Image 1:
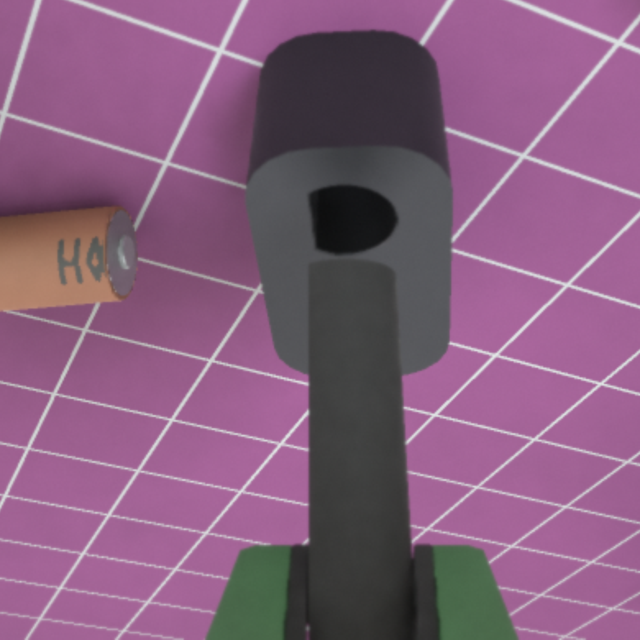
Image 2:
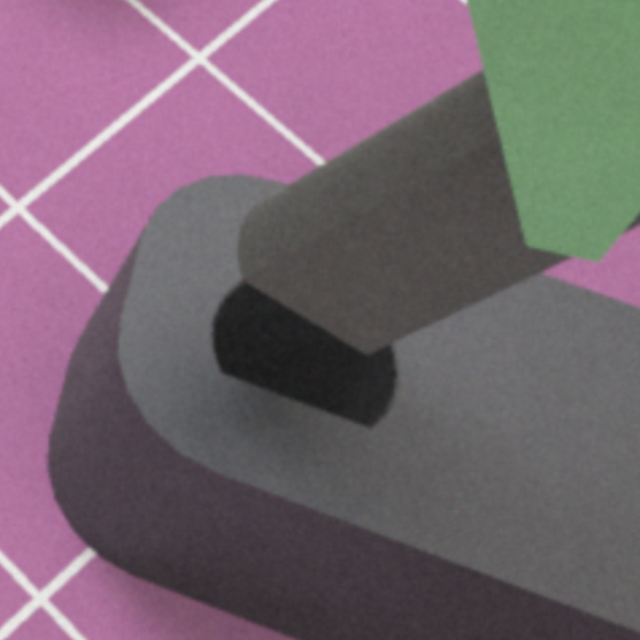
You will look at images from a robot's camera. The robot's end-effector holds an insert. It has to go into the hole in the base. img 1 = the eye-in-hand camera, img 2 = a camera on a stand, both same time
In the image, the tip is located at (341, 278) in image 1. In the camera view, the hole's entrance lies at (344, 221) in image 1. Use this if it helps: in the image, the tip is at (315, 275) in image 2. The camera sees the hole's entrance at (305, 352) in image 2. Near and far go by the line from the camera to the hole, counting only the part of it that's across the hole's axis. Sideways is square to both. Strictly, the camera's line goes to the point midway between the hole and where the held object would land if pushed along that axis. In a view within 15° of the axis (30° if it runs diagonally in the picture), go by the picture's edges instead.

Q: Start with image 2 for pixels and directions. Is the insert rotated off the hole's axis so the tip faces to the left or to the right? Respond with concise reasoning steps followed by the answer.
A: Tip at (315, 275)
20 mm back along its center line: (464, 196)
If it were straight, that would be at (395, 168)
The difference has a component of 71.9 px to the right
At about 13.25 px/mm, that's 71.9 / 13.25 = 5.4 mm
Its rear end leans asin(5.4 / 20) = 16° that way, so its tip points to the left
=> left
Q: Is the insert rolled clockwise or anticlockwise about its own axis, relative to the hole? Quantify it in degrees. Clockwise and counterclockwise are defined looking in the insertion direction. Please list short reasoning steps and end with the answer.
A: Across its tip, its midline runs from (240, 230) to (390, 321)
Matched to the hole, that would run from (239, 234) to (391, 317)
So it's rolled about 3° clockwise
=> 3 degrees clockwise
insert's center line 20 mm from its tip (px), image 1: (345, 426)
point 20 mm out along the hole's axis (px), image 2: (381, 255)
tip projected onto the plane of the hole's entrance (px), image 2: (267, 339)
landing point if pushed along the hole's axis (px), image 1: (342, 207)
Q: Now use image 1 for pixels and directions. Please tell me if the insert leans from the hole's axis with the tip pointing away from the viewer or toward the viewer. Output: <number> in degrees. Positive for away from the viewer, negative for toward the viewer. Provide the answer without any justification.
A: -17
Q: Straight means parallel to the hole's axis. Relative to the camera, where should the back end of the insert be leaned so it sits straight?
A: Toward the camera
